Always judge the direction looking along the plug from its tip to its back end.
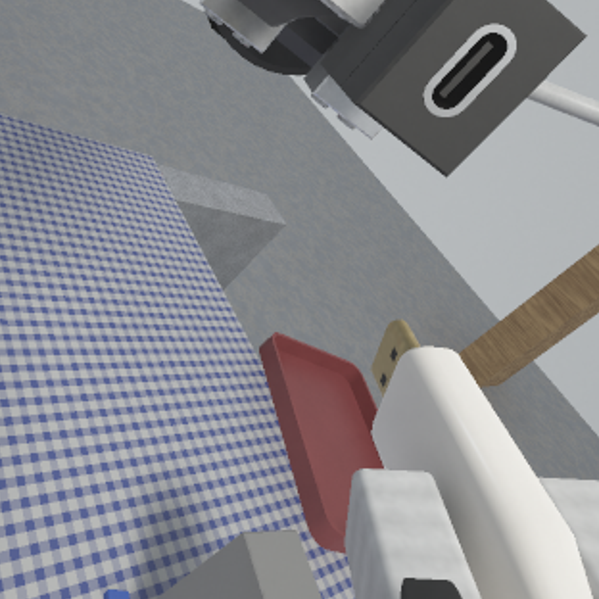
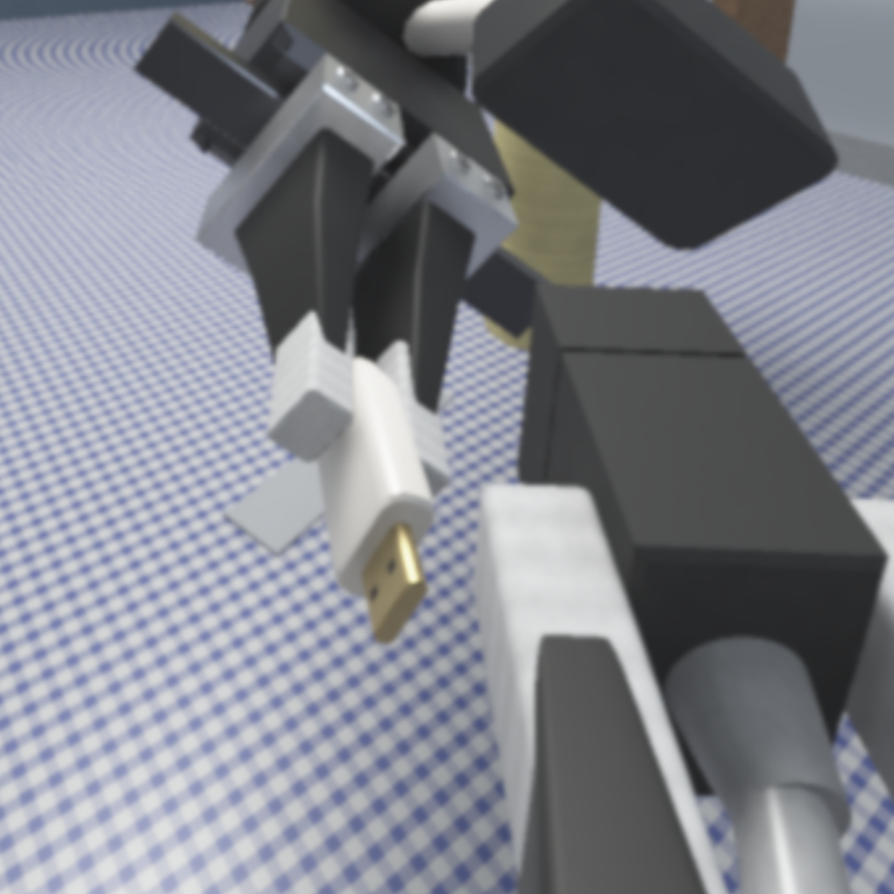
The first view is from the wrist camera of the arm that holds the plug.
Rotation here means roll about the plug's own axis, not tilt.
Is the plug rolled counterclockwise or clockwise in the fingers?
counterclockwise
